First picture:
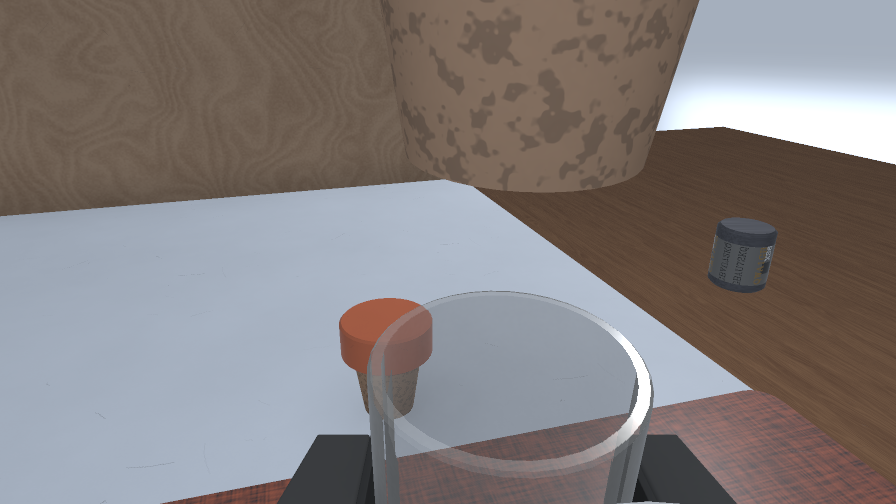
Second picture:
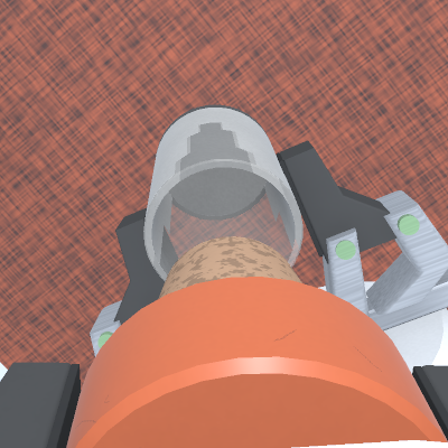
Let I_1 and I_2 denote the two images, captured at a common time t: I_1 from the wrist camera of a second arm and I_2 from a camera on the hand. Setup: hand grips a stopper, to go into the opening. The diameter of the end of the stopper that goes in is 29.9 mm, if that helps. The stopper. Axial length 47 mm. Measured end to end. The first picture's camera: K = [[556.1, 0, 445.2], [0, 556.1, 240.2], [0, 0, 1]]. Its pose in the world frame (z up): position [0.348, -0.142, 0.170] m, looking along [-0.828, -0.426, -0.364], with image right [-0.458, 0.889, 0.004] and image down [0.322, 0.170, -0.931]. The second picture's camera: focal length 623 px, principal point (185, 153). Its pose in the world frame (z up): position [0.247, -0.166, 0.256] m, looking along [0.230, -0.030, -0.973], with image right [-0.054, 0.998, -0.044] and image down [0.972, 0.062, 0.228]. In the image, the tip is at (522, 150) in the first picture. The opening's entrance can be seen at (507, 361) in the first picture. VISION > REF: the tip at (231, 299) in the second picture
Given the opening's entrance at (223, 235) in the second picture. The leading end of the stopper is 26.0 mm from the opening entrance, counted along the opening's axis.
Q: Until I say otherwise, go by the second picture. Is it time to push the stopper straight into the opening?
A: Yes. It's lined up and straight, so push it straight in.
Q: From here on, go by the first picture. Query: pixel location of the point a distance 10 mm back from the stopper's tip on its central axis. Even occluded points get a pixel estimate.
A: (529, 45)
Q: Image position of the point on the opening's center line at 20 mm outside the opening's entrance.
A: (518, 206)
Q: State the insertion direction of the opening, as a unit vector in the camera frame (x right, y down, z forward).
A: [-0.01, 0.90, 0.44]
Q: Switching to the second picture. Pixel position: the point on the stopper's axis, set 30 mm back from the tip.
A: (246, 424)
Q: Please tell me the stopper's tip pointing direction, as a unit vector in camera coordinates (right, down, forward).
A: [0.01, -0.30, 0.96]
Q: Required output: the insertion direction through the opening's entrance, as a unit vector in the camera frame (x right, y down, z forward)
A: [0.01, -0.30, 0.96]
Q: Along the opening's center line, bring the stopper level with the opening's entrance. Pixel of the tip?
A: (223, 234)
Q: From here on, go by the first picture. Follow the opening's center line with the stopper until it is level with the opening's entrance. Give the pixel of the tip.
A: (507, 360)
